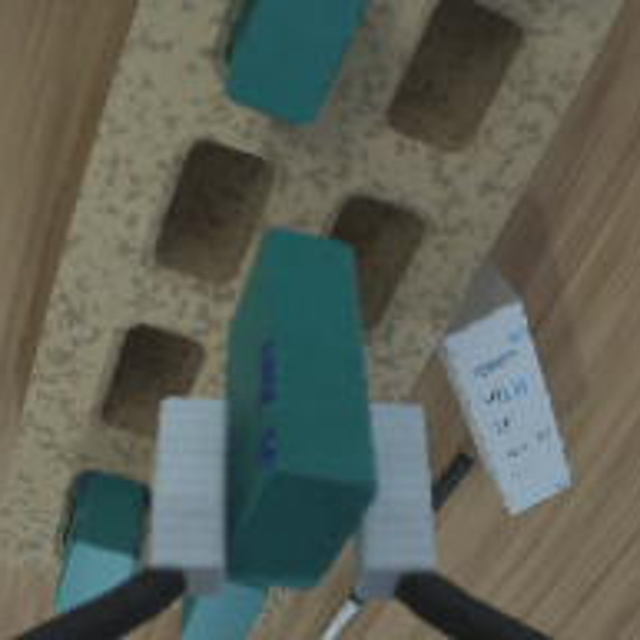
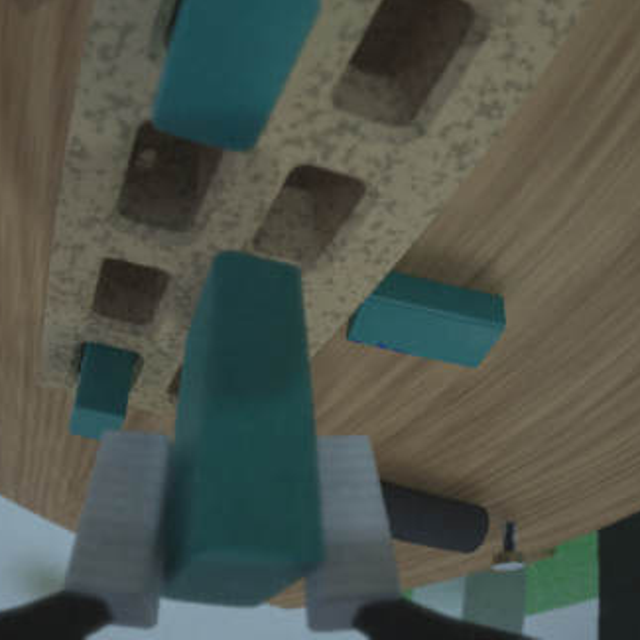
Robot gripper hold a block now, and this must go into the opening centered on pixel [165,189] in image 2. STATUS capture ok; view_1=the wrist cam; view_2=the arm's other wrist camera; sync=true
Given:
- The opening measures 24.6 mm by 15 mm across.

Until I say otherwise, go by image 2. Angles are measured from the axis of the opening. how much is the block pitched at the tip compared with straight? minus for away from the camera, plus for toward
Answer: -10°
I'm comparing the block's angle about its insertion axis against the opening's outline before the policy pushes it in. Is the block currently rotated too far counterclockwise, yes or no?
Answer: Yes.
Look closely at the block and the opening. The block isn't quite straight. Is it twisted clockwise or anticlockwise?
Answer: anticlockwise
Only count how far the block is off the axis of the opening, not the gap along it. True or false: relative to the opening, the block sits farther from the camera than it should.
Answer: True
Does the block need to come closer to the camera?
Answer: Yes.
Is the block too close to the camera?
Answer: No.
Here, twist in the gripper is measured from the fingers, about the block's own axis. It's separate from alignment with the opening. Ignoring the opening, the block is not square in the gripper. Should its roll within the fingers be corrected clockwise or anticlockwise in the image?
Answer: Anticlockwise
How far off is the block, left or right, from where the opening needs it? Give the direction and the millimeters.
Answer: 13.9 mm right
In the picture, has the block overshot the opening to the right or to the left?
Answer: It has overshot to the right.
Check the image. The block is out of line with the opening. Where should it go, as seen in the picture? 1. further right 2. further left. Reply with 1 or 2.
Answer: 2
